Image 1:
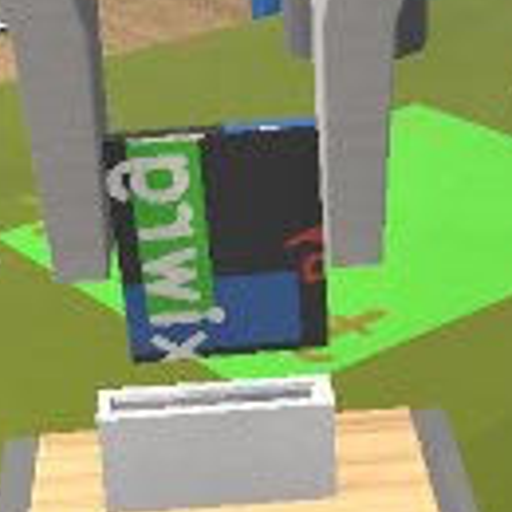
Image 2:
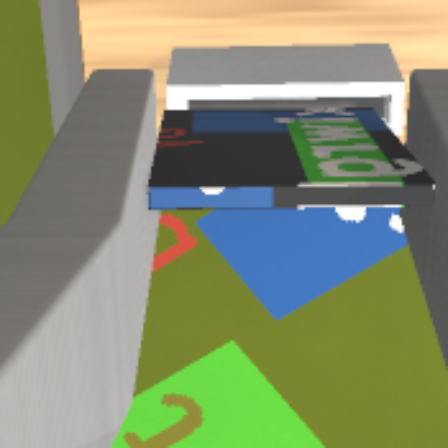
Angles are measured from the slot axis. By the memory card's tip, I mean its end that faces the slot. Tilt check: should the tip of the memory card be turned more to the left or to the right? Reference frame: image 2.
right
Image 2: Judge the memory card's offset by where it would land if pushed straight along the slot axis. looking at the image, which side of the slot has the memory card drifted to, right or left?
left
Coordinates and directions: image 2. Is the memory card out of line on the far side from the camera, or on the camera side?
On the camera side, 3 mm.
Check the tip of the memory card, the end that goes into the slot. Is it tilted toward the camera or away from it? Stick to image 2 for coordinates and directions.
Away from it
